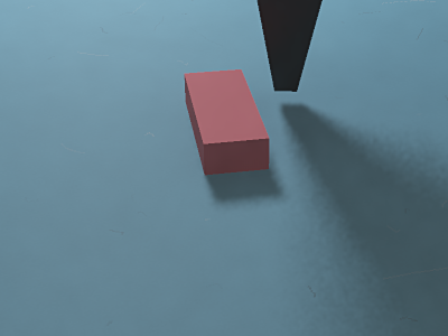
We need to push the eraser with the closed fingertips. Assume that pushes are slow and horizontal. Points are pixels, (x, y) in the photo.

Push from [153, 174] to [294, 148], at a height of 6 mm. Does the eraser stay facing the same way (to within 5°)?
No
